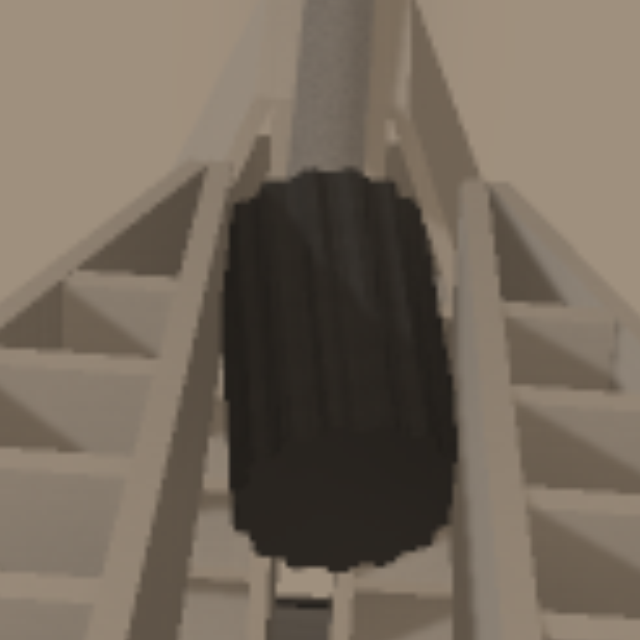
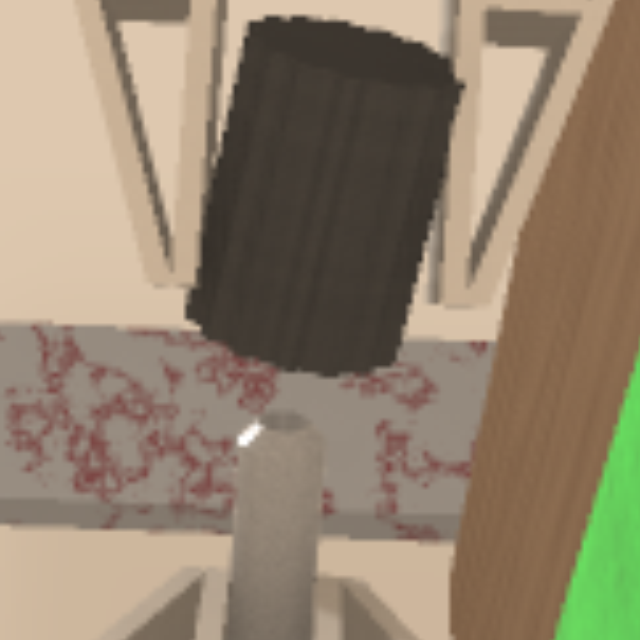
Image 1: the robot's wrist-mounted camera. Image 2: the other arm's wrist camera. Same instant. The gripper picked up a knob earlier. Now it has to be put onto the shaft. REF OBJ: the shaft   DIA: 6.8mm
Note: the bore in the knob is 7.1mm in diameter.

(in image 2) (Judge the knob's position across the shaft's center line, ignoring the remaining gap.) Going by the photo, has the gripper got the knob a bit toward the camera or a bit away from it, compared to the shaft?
A bit away from the camera, 4 mm.

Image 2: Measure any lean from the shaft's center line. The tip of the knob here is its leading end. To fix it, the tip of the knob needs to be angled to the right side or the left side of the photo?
It needs to be angled to the right side.

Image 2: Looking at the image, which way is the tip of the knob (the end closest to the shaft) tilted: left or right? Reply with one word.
left
